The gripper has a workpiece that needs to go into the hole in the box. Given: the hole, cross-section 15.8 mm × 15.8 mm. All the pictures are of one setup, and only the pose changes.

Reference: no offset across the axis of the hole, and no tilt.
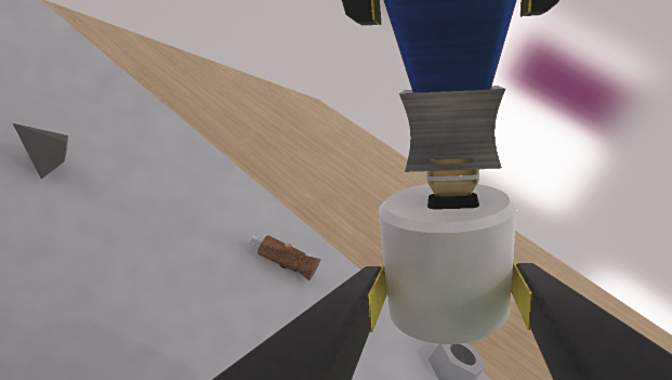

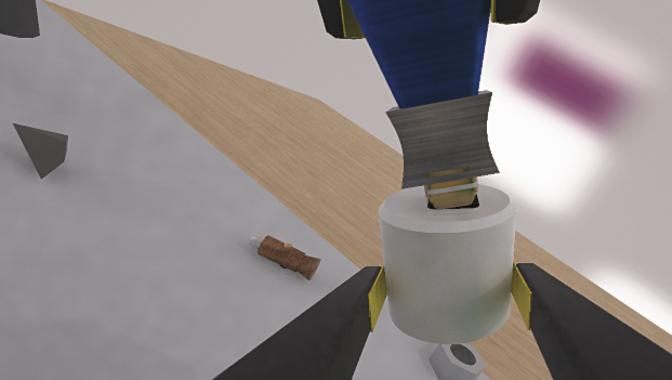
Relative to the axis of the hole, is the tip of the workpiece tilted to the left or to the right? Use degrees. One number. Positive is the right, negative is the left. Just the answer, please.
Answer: 7

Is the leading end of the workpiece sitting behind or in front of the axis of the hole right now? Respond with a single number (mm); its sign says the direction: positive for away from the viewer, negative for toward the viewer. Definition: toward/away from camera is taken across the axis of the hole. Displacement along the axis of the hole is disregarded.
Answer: -4

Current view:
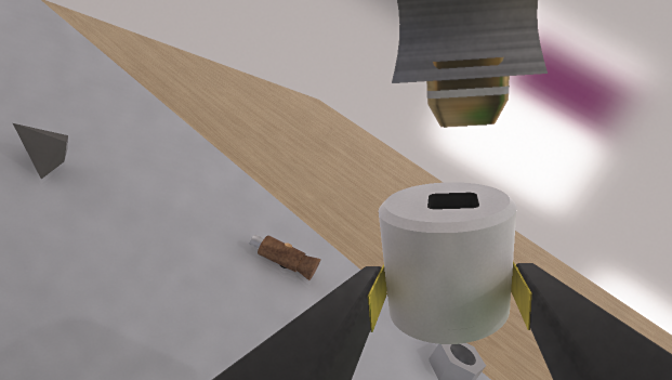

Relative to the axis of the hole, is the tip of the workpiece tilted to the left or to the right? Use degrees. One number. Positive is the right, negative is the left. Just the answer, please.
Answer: 1

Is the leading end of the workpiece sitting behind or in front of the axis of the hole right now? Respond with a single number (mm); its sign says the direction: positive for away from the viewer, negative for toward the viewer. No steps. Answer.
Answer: -32

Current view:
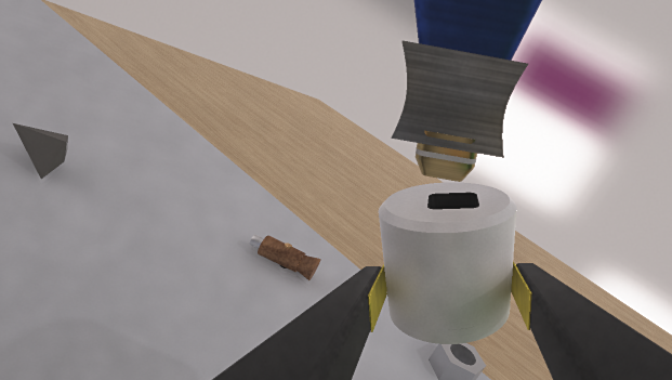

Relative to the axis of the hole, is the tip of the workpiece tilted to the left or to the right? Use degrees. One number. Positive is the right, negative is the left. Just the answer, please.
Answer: -12

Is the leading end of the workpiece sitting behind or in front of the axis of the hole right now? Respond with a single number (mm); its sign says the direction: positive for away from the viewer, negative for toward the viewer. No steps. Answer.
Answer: -13

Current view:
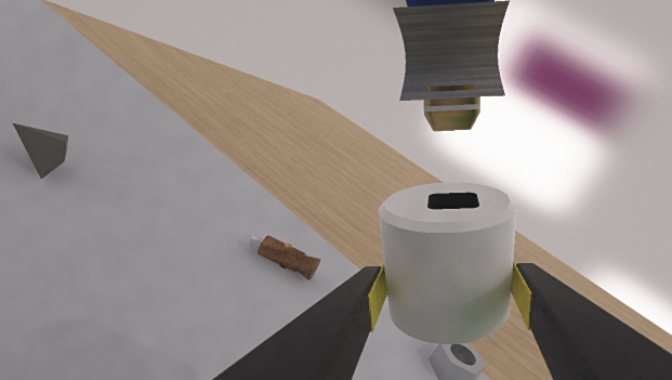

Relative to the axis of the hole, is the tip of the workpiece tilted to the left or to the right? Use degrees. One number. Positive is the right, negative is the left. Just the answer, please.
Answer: 0

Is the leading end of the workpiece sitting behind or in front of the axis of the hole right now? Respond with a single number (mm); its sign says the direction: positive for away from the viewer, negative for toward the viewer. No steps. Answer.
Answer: 0

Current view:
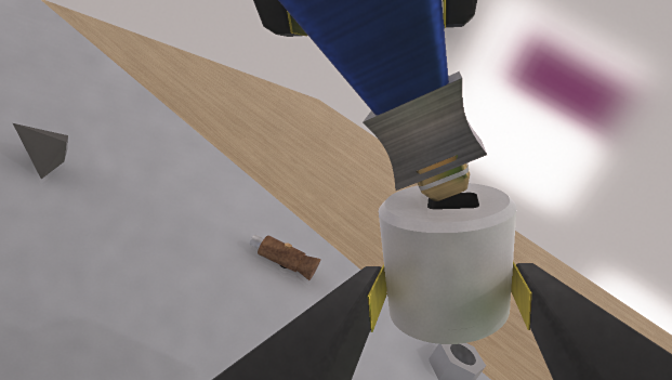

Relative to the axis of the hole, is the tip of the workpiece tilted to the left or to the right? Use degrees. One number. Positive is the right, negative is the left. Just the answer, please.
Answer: 20

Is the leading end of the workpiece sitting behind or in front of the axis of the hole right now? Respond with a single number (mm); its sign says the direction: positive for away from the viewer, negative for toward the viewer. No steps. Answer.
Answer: -1
